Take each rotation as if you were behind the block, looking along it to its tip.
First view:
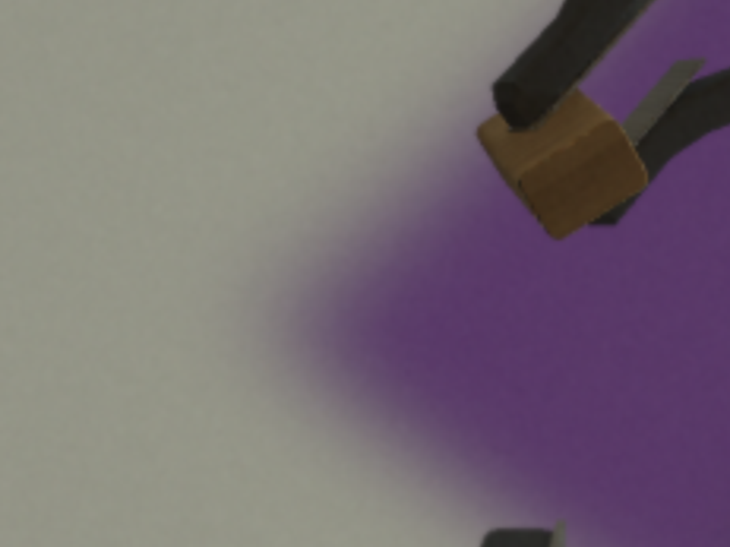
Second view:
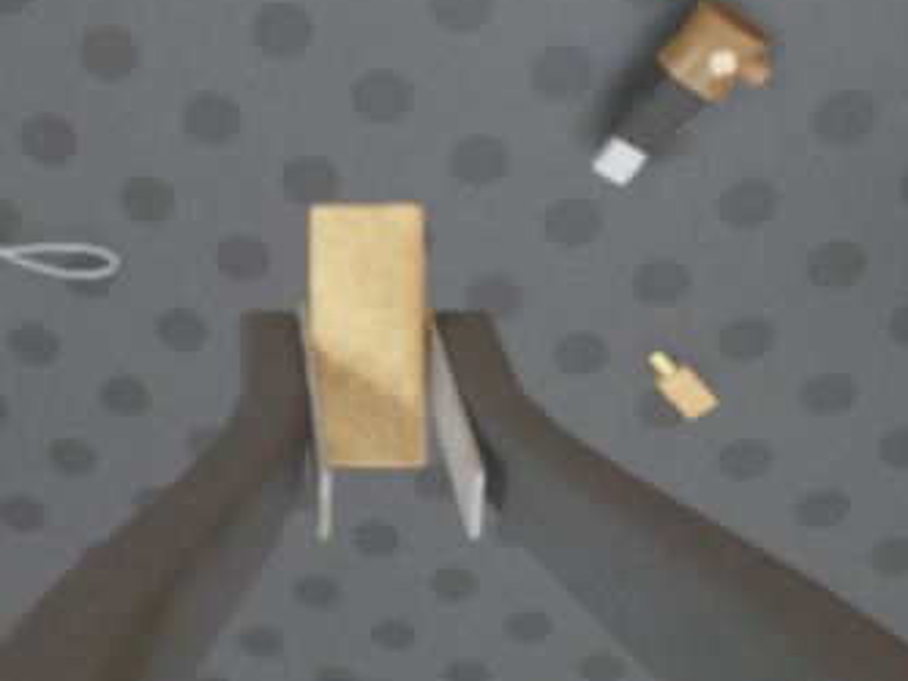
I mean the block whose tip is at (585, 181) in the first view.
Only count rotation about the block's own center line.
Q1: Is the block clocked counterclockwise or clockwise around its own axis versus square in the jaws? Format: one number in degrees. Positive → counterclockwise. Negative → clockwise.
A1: 5.0
